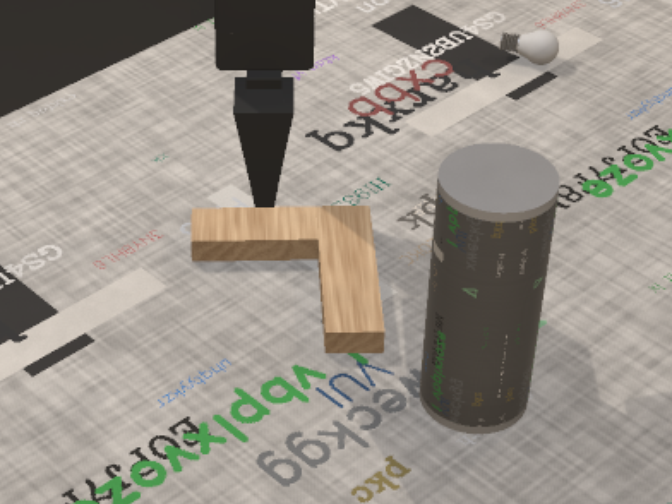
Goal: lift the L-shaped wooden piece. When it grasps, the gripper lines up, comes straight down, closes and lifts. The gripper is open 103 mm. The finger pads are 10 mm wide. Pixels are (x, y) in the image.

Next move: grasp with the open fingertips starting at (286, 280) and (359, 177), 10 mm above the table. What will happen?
It's held firmly, and lifts cleanly.
